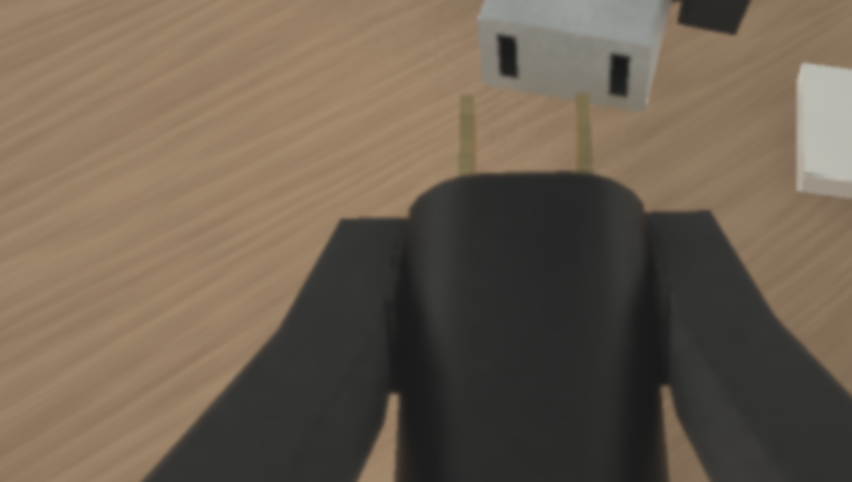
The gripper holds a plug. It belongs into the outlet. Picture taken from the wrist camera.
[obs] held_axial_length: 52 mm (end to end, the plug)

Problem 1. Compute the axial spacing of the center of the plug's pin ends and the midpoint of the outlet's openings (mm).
4 mm

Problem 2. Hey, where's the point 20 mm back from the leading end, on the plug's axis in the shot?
[527, 260]

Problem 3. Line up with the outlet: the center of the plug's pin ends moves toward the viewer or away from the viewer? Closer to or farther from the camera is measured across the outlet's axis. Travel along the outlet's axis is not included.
Toward

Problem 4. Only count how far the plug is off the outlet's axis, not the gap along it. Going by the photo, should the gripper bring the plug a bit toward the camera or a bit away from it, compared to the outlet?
A bit toward the camera, 5 mm.

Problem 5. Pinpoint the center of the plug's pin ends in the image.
[524, 109]

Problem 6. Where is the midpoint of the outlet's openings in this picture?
[563, 66]

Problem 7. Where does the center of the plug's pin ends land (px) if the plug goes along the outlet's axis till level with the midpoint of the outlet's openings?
[532, 85]

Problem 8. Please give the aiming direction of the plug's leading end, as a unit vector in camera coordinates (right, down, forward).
[-0.04, -0.81, 0.58]
